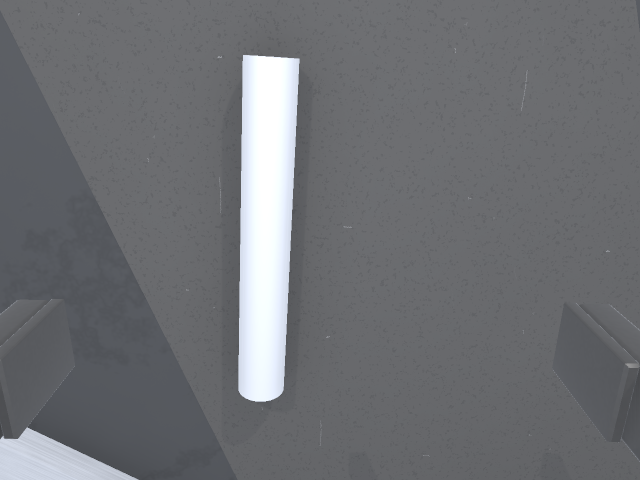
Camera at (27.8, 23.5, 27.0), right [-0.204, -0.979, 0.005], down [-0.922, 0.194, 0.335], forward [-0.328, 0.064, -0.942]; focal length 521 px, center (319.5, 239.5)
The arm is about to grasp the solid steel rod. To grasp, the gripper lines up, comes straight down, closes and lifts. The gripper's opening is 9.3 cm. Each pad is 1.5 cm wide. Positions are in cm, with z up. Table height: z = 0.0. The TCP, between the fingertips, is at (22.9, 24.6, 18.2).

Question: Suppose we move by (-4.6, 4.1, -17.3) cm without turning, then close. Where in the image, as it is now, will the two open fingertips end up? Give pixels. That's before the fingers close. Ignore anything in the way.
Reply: (173, 259) and (346, 260)

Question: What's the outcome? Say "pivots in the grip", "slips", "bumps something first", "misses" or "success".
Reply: success

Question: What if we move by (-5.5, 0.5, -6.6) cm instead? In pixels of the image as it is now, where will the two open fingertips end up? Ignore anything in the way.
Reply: (198, 375) and (466, 377)

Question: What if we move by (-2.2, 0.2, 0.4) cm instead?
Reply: (93, 440) and (562, 442)
